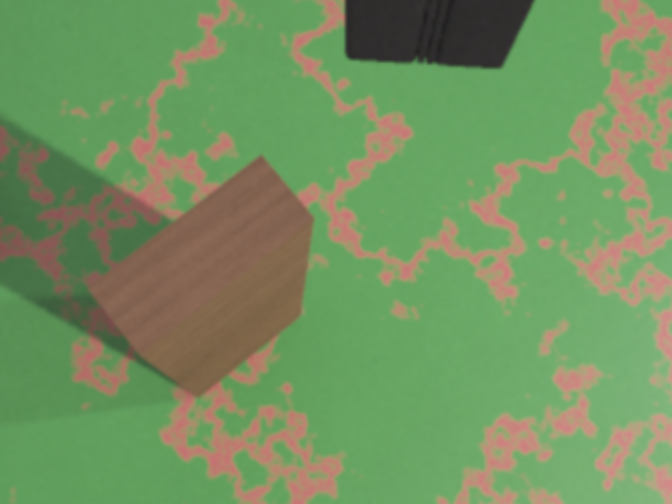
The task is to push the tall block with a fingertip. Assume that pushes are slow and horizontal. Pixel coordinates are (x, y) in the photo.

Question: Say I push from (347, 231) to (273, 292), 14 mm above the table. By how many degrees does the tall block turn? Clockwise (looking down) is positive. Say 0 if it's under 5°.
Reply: 0
